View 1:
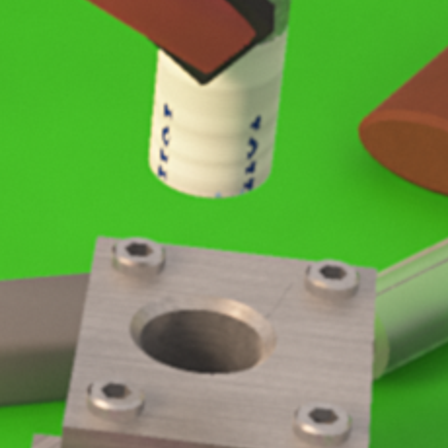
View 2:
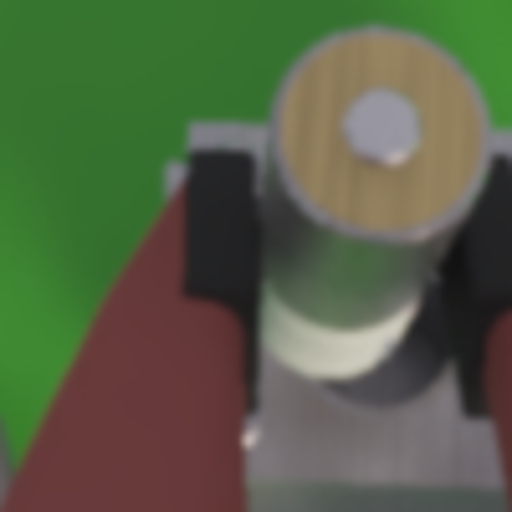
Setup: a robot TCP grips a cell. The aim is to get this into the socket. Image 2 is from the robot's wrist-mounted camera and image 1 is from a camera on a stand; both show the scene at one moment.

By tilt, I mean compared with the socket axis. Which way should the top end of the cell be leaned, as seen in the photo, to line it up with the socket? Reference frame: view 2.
Left
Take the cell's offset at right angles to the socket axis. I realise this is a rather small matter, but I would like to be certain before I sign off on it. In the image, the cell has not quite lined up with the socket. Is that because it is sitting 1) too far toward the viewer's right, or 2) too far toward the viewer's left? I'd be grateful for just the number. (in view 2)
2
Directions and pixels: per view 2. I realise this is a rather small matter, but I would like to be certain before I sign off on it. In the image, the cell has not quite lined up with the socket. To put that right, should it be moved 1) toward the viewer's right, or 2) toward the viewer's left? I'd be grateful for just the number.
1
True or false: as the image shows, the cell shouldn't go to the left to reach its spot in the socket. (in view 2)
True
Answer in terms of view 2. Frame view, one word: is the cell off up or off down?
down
